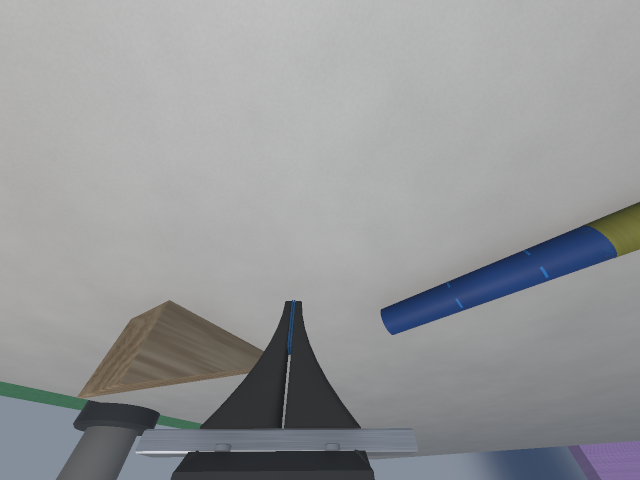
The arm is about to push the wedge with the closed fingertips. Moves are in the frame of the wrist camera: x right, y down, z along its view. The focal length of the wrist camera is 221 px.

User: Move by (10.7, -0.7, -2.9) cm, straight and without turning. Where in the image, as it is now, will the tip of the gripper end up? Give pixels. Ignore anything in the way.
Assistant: (548, 309)

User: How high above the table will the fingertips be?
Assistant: 2.9 cm

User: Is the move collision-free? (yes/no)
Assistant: yes

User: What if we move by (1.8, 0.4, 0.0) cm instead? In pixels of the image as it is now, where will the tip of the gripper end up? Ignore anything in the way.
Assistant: (326, 313)

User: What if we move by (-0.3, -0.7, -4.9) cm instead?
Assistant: (266, 329)

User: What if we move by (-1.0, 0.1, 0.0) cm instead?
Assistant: (275, 307)
